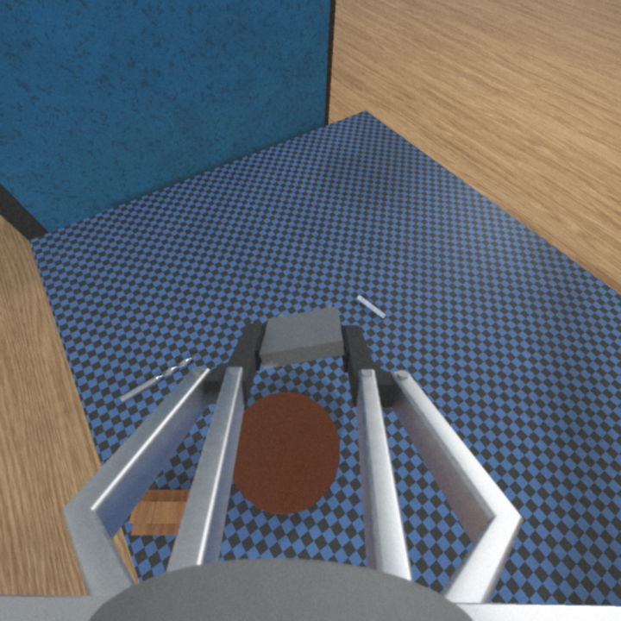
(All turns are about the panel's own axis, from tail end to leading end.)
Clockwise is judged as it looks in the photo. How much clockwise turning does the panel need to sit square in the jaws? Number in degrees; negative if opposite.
13.2
